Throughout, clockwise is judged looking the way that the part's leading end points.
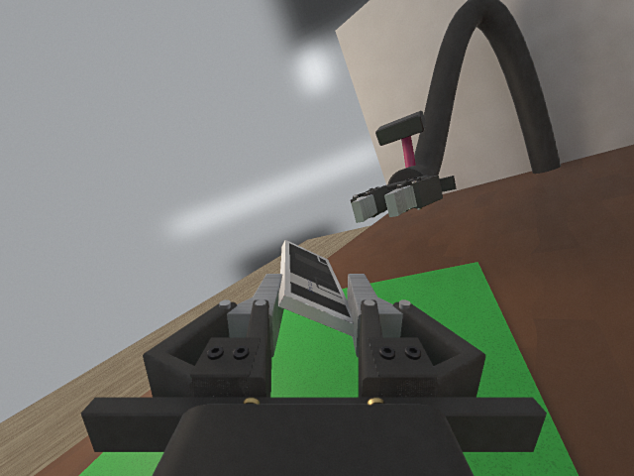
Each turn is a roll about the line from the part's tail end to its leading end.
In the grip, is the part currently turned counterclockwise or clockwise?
clockwise
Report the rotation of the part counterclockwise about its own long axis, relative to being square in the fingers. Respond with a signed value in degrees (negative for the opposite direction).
-27
